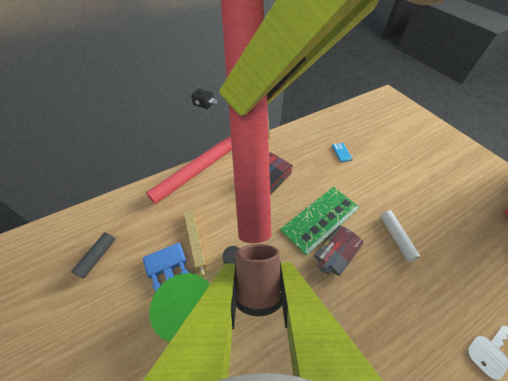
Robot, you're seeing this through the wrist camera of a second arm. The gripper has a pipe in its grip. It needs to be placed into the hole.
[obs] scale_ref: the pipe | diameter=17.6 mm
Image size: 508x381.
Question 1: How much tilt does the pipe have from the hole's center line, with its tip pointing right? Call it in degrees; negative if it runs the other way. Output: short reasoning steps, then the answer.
Tip at [254, 235]
50 mm back along its center line: [249, 139]
If it were straight, that would be at [252, 138]
The difference has a component of 2.6 px left
At about 2.07 px/mm, that's 2.6 / 2.07 = 1.3 mm
Its tail end leans asin(1.3 / 50) = 1° that way, so its tip points right
Final answer: 1
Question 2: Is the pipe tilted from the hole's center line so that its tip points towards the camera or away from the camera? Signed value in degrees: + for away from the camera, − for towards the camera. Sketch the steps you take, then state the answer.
If it were straight, the pipe would be seen about 70° from end-on
It's seen about 63° from end-on
Its tail end leans 70 - 63 = 7° towards the camera, so its tip points away from the camera
Final answer: 7
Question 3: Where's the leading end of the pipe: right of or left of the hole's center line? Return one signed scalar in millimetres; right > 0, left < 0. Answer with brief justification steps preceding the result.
Tip at [254, 235], hole at [257, 251]
Gap along the axis ≈ 10.3 mm
Pushed straight in, it lands at [255, 253]
Its miss has a component of 2.4 px left
Scale that way ≈ 1.86 px/mm
Offset = 2.4 / 1.86 = 1.3 mm
Final answer: -1.3
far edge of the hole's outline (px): [257, 245]
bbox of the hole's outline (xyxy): [239, 245, 275, 259]
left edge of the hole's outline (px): [239, 252]
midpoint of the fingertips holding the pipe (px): [239, 105]
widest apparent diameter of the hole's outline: 36 px
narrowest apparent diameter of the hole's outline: 14 px
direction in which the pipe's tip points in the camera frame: [0.05, 0.96, 0.29]
